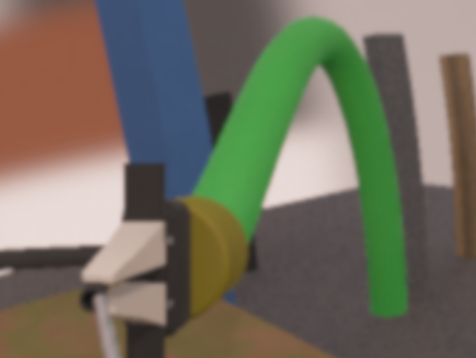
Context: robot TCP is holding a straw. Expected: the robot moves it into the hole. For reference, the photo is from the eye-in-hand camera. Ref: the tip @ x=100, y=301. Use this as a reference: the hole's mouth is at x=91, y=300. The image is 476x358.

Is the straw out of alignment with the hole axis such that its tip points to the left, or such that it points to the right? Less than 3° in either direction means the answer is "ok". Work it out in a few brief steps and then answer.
Tip at x=100, y=301
30 mm back along its center line: x=107, y=331
If it were straight, that would be at x=94, y=319
The difference has a component of 12.4 px to the right
At about 2.91 px/mm, that's 12.4 / 2.91 = 4.3 mm
Its back end leans asin(4.3 / 30) = 8° that way, so its tip points to the left
Answer: left

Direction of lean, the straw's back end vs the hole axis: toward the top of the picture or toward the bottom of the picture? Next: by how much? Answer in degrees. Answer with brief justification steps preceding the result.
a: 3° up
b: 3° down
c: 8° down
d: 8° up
Tip at x=100, y=301
30 mm back along its center line: x=107, y=331
If it were straight, that would be at x=94, y=319
The difference has a component of 12.2 px toward the bottom of the picture
At about 2.82 px/mm, that's 12.2 / 2.82 = 4.3 mm
Its back end leans asin(4.3 / 30) = 8° that way, so its tip points toward the top of the picture
Answer: c

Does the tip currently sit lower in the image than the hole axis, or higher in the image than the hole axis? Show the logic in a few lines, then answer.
Tip at x=100, y=301, hole at x=91, y=300
Gap along the axis ≈ 9.5 mm
Pushed straight in, it lands at x=102, y=296
Its miss has a component of 4.0 px toward the top of the picture
Scale that way ≈ 2.38 px/mm
Offset = 4.0 / 2.38 = 1.7 mm
Answer: higher
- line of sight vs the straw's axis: 21°
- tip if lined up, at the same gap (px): x=89, y=305
